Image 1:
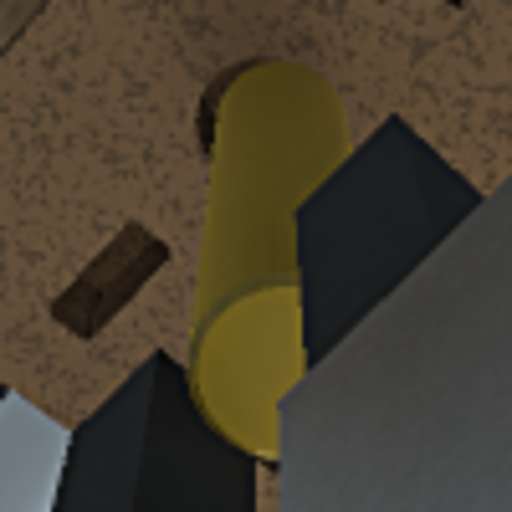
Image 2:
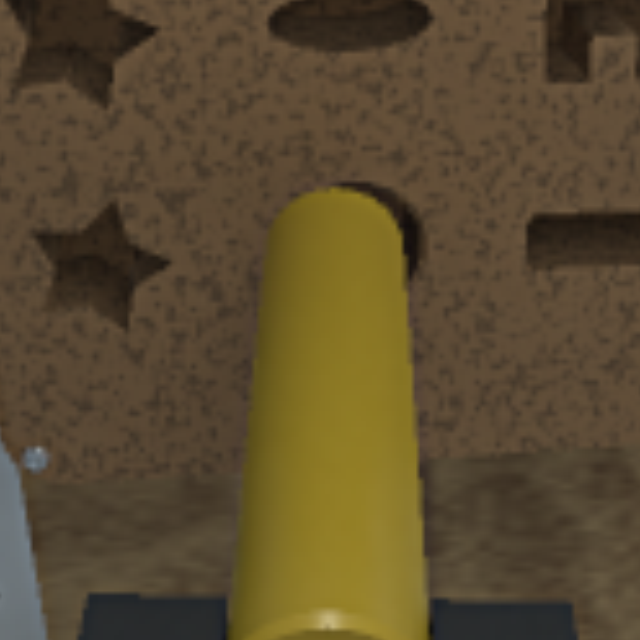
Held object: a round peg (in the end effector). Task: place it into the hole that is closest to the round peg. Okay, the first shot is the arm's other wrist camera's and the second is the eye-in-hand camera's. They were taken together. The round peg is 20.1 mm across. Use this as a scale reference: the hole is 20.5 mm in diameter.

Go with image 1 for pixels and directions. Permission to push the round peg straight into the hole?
Not yet. Tilt the round peg's back end 6° to the far side, pivoting on its tip. Shift the round peg 3.3 mm left and 1.3 mm to the far side. Then guide it straight in.

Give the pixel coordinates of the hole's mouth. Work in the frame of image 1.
(260, 124)

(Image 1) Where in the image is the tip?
(281, 123)

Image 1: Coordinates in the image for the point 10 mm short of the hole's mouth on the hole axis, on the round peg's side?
(258, 148)

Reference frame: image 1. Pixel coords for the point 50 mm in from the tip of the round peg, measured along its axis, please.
(285, 230)

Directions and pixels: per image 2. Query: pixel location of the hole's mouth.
(353, 251)

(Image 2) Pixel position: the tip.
(334, 247)

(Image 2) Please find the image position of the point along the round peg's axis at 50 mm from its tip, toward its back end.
(331, 446)

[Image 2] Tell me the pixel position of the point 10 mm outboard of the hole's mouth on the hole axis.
(361, 281)

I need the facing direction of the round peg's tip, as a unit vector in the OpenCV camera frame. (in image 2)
[0.00, -0.56, 0.83]

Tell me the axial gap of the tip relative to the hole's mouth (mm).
2.1 mm

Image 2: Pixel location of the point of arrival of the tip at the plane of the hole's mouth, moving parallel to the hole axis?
(333, 241)

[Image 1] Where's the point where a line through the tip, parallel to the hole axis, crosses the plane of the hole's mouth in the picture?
(282, 118)

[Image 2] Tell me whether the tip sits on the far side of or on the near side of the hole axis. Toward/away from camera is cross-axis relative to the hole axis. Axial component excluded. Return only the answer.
Near side

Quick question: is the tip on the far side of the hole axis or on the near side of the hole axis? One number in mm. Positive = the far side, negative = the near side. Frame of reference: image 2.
-2.4
